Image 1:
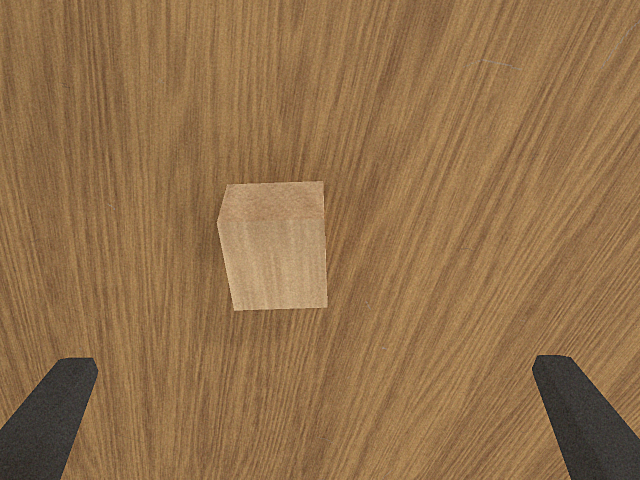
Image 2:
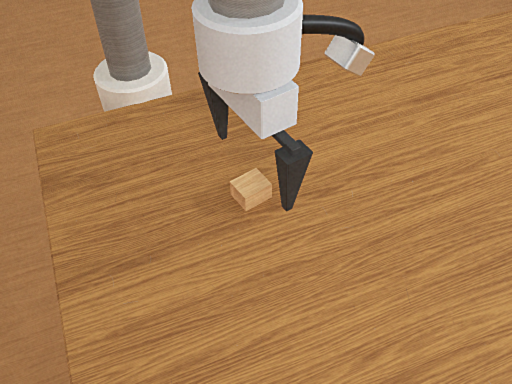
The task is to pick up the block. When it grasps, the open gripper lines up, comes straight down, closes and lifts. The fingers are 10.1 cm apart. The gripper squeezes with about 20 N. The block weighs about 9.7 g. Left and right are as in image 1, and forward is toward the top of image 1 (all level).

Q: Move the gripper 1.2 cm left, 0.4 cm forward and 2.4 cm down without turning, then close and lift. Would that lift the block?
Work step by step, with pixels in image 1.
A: Open fingertips: (80, 282) and (461, 280)
Their height above the table: 2.4 cm
Way in: clear.
Between the pads: nothing. They close 0.5 cm short of it.
Answer: No.
